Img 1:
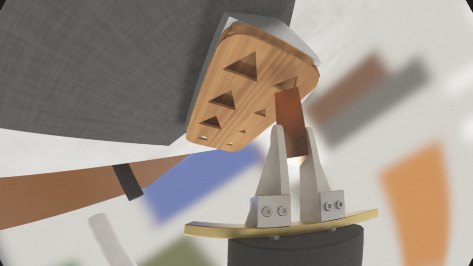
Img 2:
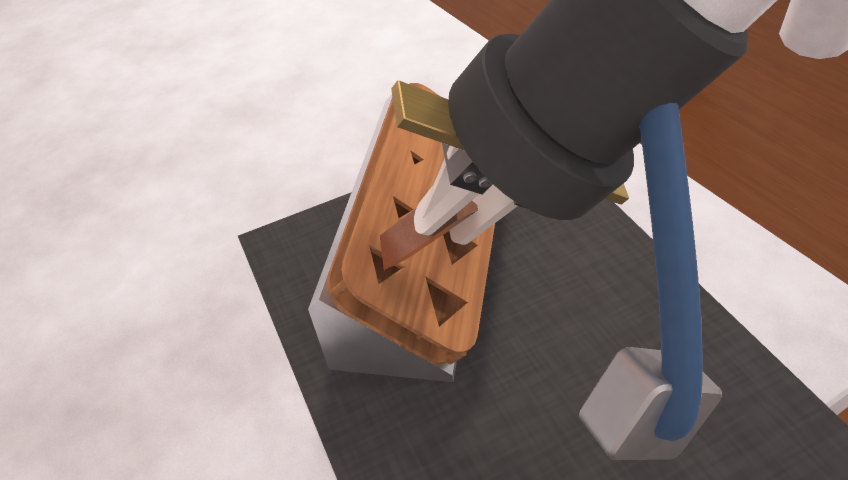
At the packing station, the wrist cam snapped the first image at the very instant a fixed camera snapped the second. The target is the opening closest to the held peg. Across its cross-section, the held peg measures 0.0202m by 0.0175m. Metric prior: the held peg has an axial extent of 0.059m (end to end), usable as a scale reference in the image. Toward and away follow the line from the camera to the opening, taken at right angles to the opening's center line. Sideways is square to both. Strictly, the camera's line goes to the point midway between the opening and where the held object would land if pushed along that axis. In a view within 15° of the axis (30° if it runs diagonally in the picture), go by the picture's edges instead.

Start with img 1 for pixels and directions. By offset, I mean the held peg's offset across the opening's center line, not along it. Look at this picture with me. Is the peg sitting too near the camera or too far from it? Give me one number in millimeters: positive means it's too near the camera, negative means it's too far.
-3 mm
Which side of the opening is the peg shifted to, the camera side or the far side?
The far side, 3 mm.
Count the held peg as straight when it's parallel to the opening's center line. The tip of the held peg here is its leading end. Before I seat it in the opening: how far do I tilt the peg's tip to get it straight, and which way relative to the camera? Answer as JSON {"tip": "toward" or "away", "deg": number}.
{"tip": "toward", "deg": 3.8}
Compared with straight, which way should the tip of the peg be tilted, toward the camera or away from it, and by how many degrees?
Toward the camera, 3.8°
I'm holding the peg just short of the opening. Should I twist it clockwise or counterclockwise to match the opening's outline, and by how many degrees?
Counterclockwise, 5.3 degrees.
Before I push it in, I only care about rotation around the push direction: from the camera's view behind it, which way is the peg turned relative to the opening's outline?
Clockwise
